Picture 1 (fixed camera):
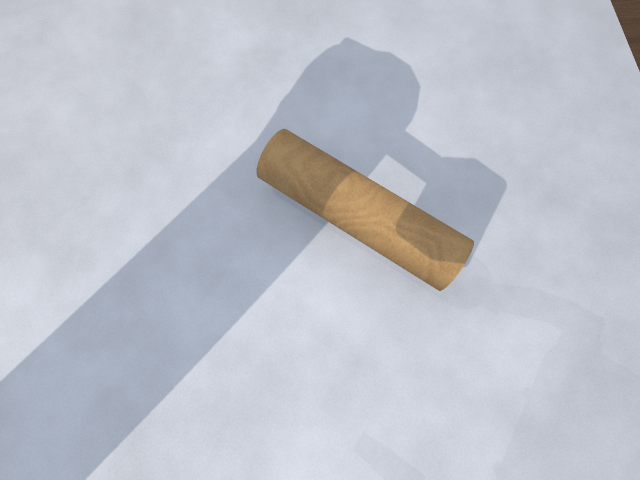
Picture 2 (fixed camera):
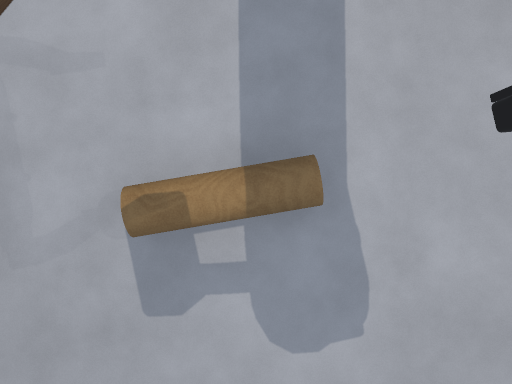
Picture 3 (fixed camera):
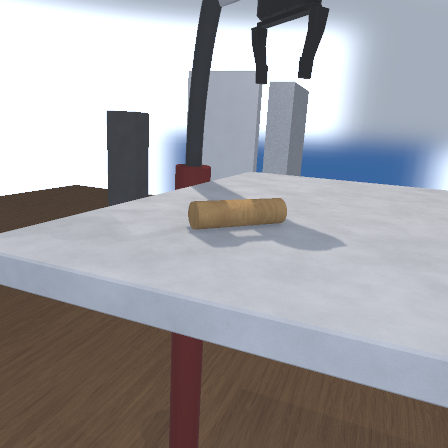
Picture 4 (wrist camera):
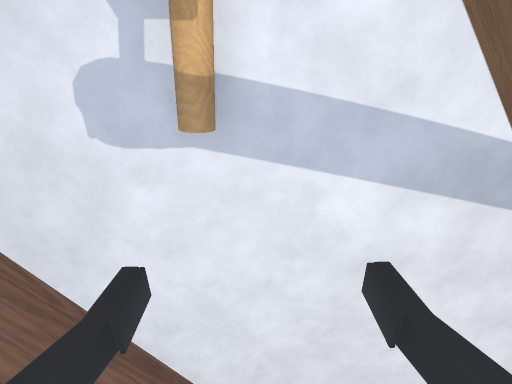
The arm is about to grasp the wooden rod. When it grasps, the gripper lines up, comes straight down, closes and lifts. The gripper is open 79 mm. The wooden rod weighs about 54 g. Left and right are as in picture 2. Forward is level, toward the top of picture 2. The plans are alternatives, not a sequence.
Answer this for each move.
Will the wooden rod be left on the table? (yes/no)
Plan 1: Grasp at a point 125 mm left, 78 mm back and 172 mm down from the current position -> no
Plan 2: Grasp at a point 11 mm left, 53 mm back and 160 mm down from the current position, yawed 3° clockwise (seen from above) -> no
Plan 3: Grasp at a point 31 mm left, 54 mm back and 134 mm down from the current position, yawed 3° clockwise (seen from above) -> yes
